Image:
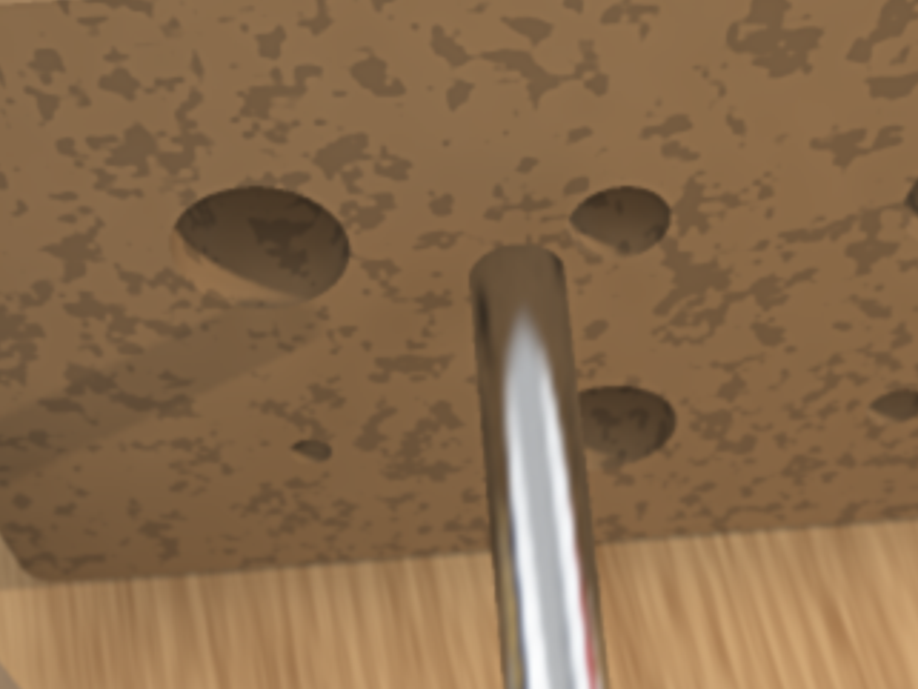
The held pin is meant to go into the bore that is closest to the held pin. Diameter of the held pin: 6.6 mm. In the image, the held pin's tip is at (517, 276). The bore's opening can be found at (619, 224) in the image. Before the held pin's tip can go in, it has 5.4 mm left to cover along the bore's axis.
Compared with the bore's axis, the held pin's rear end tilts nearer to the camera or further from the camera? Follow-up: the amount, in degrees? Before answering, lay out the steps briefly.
If it were straight, the held pin would be seen about 51° from end-on
It's seen about 51° from end-on
Its rear end leans 51 - 51 = 0°
So: 0°

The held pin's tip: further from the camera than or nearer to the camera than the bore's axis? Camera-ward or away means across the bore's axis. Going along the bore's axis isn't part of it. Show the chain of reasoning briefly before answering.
Leading end at (517, 276), bore at (619, 224)
Gap along the axis ≈ 5.4 mm
Pushed straight in, it lands at (511, 214)
Its miss has a component of 25.2 px nearer to the camera
Scale that way ≈ 9.91 px/mm
Offset = 25.2 / 9.91 = 2.5 mm
So: Nearer
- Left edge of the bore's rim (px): (567, 231)
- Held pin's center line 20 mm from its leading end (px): (541, 533)
